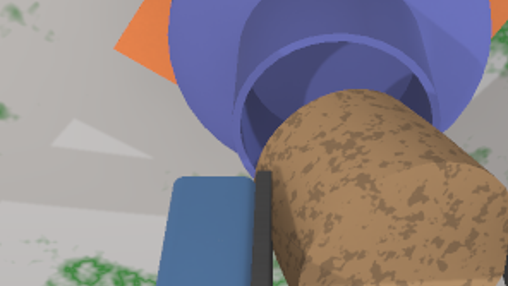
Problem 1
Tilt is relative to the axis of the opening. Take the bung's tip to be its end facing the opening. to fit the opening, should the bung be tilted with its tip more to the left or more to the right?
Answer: right

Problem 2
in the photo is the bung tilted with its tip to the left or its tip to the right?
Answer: left

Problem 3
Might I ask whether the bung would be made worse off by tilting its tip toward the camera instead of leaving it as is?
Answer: Yes

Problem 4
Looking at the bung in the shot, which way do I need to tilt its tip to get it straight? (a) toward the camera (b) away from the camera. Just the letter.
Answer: b
